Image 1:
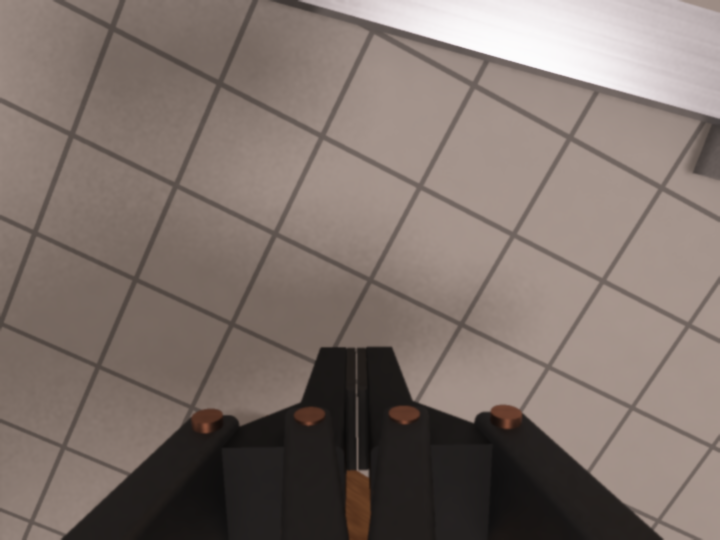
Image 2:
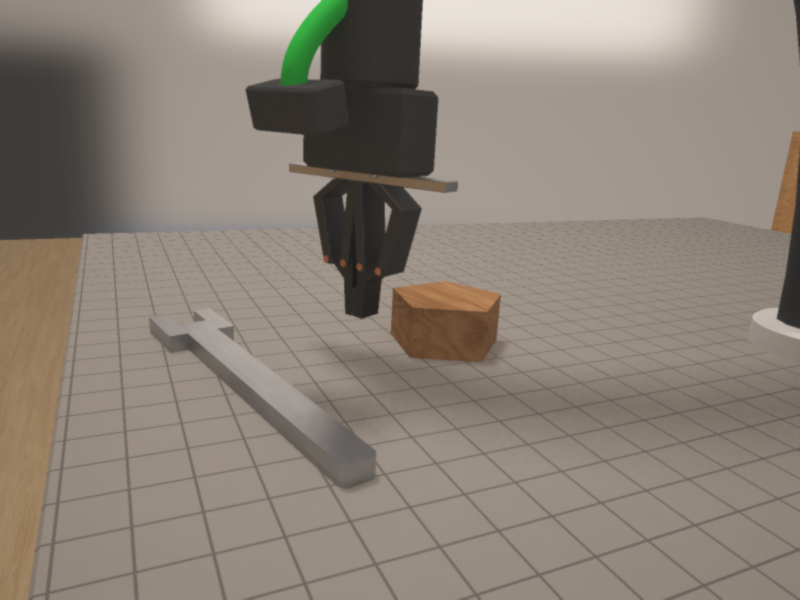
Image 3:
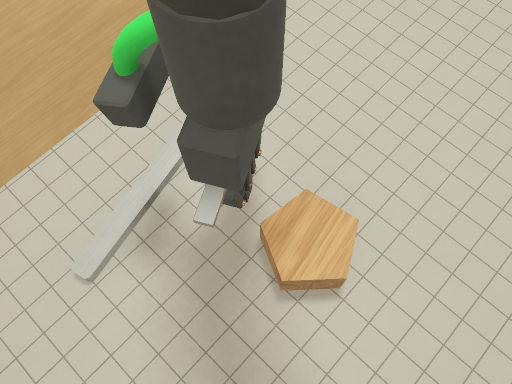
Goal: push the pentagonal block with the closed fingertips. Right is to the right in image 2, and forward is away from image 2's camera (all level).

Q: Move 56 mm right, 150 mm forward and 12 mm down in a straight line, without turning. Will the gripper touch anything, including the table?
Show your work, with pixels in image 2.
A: Path of the gripper's tip: (361, 313) to (433, 278)
Height above the table: 31 mm to 19 mm
After 37 mm, a finger hits the pentagonal block at (398, 293).
Answer: Yes
